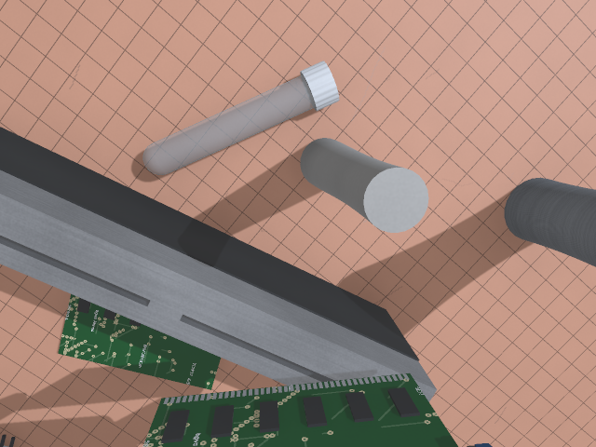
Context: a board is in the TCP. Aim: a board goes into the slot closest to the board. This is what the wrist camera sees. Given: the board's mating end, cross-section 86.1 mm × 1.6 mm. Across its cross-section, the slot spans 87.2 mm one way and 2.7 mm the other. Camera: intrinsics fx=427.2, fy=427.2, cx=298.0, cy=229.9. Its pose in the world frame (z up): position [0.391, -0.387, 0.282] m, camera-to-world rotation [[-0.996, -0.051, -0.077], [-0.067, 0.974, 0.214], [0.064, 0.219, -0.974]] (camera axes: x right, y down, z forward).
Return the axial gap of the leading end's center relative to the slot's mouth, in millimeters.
13.0
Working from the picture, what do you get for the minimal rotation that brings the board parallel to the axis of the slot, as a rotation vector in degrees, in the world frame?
[-1, 1, 0]
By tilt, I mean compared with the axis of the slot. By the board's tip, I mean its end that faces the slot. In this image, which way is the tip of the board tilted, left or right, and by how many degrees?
Left, 2 degrees
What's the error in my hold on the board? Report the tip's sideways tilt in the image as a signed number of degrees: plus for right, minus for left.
-2°
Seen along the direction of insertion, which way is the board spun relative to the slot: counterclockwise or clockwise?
It's spun counterclockwise.
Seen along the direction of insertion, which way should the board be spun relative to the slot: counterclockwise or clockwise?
It should be spun clockwise.
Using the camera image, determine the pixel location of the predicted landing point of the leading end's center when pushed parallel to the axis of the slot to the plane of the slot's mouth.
[287, 367]
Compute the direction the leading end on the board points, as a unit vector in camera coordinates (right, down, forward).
[-0.09, -0.19, 0.98]
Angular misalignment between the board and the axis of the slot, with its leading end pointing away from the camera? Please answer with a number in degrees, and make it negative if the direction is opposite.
1
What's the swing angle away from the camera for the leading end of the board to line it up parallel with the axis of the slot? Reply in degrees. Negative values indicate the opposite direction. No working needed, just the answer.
-1
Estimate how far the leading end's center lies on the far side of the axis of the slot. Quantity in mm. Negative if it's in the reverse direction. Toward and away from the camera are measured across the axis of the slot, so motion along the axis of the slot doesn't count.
1.2
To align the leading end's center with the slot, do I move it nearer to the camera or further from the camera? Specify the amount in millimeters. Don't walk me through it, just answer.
1.2 mm nearer
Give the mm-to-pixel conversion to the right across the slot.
2.7
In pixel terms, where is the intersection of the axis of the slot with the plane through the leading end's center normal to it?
[290, 383]
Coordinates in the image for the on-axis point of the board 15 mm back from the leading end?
[291, 413]
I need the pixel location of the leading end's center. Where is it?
[288, 387]
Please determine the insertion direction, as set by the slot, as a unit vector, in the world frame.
[0.00, 0.00, -1.00]
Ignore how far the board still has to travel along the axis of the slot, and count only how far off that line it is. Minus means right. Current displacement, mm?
0.8 mm
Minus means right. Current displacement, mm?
0.8 mm
